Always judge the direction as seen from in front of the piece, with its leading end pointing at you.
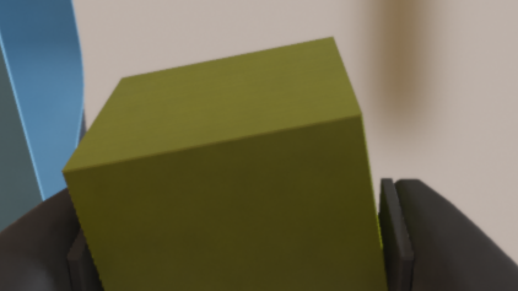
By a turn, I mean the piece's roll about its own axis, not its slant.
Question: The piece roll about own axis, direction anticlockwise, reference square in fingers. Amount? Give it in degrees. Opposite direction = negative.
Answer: -11
